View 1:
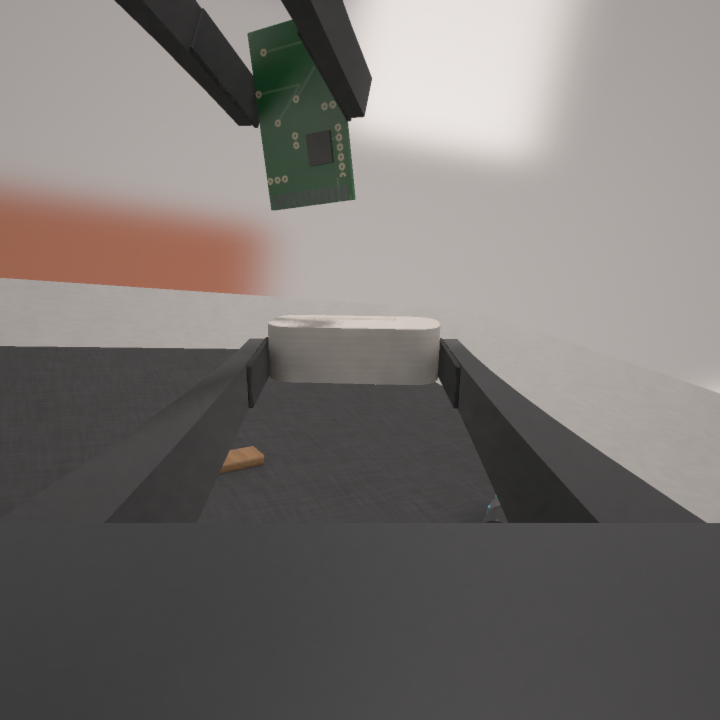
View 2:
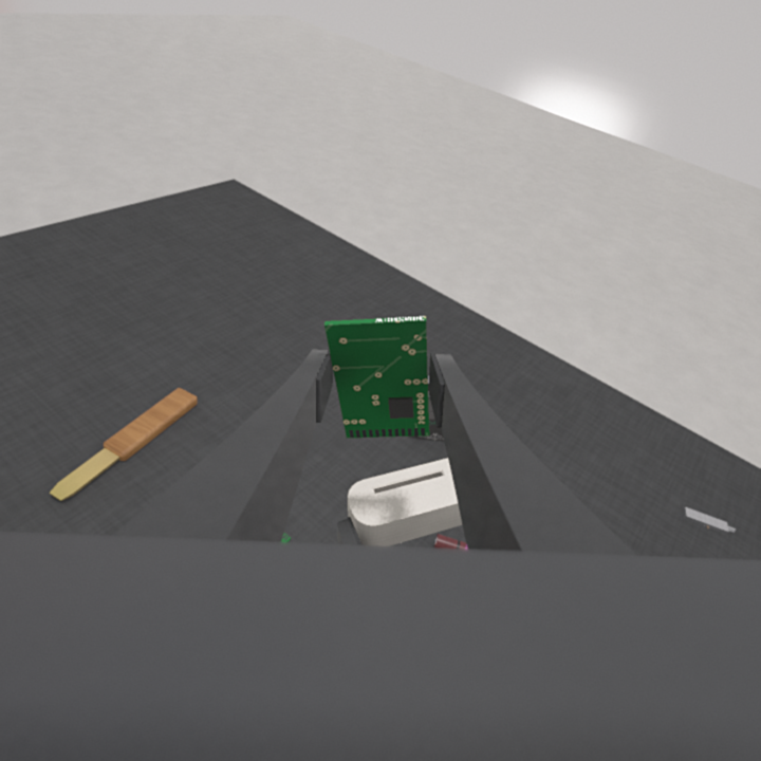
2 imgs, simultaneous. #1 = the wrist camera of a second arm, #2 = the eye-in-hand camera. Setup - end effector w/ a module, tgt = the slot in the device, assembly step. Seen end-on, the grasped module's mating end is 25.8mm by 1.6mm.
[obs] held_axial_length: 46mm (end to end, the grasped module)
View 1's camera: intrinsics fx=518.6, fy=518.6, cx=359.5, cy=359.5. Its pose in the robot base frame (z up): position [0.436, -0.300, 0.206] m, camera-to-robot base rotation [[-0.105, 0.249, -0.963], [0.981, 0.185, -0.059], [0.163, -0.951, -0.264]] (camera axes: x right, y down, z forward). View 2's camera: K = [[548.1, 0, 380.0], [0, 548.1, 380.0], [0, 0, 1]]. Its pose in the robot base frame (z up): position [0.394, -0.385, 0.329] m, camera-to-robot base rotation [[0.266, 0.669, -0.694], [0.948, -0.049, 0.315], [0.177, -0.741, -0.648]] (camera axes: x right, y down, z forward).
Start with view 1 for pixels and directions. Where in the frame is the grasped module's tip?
(312, 205)
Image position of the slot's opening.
(349, 318)
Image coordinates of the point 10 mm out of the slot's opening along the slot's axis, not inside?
(349, 285)
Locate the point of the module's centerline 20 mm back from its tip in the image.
(303, 128)
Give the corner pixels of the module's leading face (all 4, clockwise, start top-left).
(271, 210), (353, 199), (355, 199), (274, 210)
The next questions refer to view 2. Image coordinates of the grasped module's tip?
(387, 435)
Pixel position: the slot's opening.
(408, 481)
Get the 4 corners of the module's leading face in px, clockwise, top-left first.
(346, 434), (429, 432), (429, 436), (346, 438)
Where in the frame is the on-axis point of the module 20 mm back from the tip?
(382, 391)
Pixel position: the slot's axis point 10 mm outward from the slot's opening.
(410, 464)
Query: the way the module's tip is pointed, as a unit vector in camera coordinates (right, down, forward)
[0.08, 0.71, 0.70]
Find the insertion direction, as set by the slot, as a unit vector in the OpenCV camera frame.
[-0.03, 0.72, 0.69]
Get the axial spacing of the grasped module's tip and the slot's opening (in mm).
32.3
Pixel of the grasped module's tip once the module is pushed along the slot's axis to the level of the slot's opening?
(384, 495)
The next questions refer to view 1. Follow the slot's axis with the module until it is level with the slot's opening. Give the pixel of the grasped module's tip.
(313, 319)
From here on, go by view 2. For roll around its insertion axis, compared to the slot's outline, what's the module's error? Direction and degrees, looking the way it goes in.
Clockwise 20°
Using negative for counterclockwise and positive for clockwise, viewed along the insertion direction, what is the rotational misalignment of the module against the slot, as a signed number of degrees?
+20°
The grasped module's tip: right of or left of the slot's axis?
Left
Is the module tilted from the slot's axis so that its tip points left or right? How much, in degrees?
6° right
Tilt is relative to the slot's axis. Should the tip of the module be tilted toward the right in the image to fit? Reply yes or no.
no
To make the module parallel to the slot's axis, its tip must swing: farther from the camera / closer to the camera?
Closer
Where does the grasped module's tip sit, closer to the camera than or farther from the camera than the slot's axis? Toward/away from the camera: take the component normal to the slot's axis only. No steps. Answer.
Closer
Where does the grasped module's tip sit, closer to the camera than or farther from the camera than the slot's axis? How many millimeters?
7.0 mm closer
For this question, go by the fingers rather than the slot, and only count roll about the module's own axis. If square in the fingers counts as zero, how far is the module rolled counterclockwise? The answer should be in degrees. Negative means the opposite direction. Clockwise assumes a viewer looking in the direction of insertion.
0
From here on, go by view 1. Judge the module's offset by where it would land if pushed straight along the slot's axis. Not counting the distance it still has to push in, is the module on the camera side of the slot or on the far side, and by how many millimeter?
On the camera side, 2.0 mm.
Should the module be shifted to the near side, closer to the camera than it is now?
No
